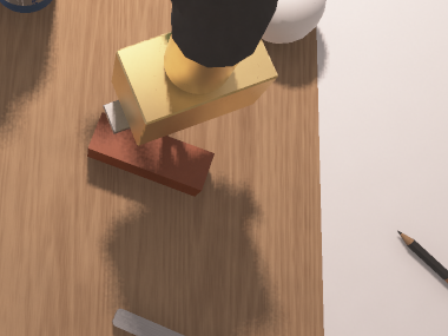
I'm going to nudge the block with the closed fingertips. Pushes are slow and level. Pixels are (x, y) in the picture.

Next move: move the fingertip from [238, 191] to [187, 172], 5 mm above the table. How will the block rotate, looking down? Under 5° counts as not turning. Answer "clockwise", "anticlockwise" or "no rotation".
no rotation
